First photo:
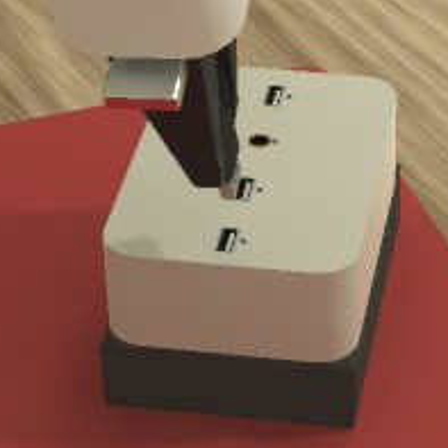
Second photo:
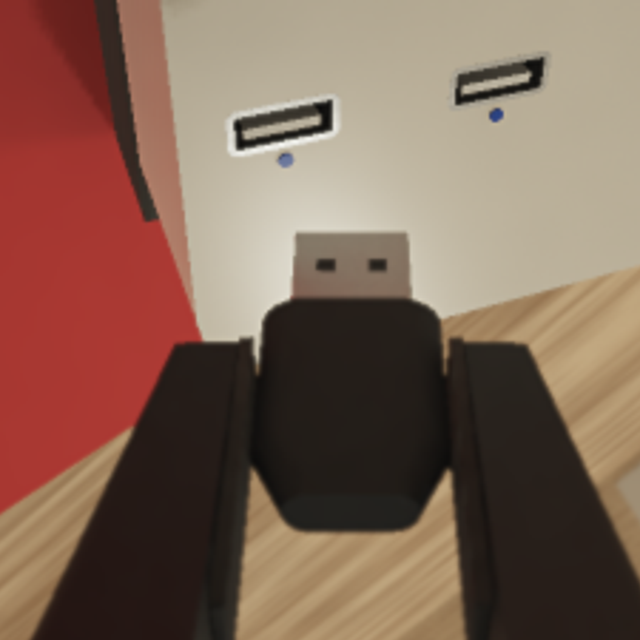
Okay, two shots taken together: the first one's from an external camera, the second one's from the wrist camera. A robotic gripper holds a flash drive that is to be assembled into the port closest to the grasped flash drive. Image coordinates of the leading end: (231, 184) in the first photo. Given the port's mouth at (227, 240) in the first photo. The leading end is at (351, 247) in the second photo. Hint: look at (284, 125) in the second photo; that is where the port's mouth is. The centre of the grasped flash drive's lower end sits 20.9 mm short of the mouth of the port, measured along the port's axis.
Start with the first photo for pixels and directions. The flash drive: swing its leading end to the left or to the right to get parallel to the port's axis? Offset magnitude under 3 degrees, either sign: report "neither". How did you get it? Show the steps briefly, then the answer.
Leading end at (231, 184)
10 mm back along its center line: (226, 165)
If it were straight, that would be at (230, 157)
The difference has a component of 4.5 px to the left
At about 3.28 px/mm, that's 4.5 / 3.28 = 1.4 mm
Its tail end leans asin(1.4 / 10) = 8° that way, so its leading end points to the right
So: left
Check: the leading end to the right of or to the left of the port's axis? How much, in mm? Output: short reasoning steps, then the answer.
Leading end at (231, 184), port at (227, 240)
Gap along the axis ≈ 20.9 mm
Pushed straight in, it lands at (233, 238)
Its miss has a component of 6.0 px to the right
Scale that way ≈ 3.19 px/mm
Offset = 6.0 / 3.19 = 1.9 mm
So: 1.9 mm right
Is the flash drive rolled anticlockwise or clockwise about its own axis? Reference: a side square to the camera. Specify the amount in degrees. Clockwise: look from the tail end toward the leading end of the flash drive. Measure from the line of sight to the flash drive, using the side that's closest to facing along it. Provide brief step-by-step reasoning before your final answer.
Across its leading end, its midline runs from (224, 184) to (238, 184)
Square to the camera, that would run from (224, 186) to (238, 182)
So it's rolled about 21° clockwise
So: 21 degrees clockwise
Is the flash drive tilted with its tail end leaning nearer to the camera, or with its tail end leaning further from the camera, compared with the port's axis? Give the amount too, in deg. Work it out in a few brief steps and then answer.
Leading end at (231, 184)
10 mm back along its center line: (226, 165)
If it were straight, that would be at (230, 157)
The difference has a component of 6.0 px nearer to the camera
At about 1.83 px/mm, that's 6.0 / 1.83 = 3.3 mm
Its tail end leans asin(3.3 / 10) = 19° that way, so its leading end points further from the camera
So: 19 degrees nearer
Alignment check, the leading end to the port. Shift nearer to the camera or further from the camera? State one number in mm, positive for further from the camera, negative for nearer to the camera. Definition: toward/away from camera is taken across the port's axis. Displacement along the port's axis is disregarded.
-0.5
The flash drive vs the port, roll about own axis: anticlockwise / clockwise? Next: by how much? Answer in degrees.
0 degrees
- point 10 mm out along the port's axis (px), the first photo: (226, 214)
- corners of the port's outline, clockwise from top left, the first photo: (223, 228), (238, 229), (231, 252), (215, 250)
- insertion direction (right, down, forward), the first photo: [0.00, 0.81, 0.59]
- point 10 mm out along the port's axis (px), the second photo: (311, 175)
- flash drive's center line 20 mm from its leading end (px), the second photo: (351, 383)
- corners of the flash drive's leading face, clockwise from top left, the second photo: (295, 230), (408, 230), (407, 263), (296, 263)
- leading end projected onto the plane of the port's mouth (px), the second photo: (291, 135)
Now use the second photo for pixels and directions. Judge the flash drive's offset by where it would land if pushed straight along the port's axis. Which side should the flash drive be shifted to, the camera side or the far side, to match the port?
The camera side, 1.9 mm.
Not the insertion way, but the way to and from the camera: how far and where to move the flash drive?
1.9 mm closer to the camera
